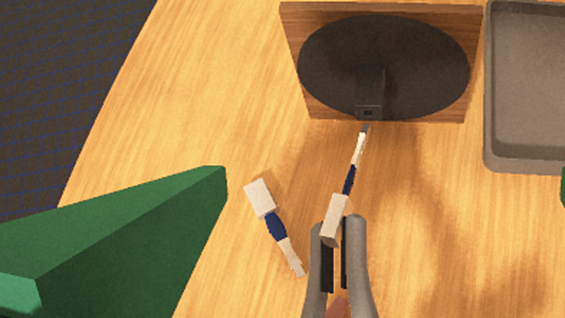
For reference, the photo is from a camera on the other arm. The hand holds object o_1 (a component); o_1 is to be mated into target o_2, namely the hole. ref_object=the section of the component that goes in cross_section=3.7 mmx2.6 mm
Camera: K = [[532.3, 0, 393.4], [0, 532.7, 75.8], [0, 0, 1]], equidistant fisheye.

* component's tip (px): [367, 125]
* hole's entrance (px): [368, 113]
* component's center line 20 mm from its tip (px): [353, 169]
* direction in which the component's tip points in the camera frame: [0.24, -0.77, 0.59]
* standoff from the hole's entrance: 3.5 mm
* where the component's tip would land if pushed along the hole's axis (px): [368, 118]

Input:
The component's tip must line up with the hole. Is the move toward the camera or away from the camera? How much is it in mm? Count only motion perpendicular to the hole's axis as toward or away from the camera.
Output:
toward, 3.7 mm

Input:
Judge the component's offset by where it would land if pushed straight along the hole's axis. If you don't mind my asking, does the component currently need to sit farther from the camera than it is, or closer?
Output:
closer

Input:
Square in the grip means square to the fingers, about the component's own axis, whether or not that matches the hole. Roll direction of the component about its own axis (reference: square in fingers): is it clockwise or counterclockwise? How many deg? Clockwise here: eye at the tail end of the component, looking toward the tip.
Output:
Can't tell exactly from this view: probably between 61.0 degrees clockwise and 9.0 degrees counterclockwise. I'd look again from closer, or from another side.

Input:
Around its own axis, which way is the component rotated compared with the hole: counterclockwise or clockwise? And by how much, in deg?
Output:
Hard to tell from this view: probably between 27.0 degrees clockwise and 43.0 degrees counterclockwise. I'd look again from closer, or from another side.

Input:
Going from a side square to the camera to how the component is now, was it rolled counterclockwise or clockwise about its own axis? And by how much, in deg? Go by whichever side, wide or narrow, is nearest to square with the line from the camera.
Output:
Unclear from this view: somewhere between 31.0 degrees clockwise and 39.0 degrees counterclockwise. I'd look again from closer, or from another side.
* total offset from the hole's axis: 3.7 mm
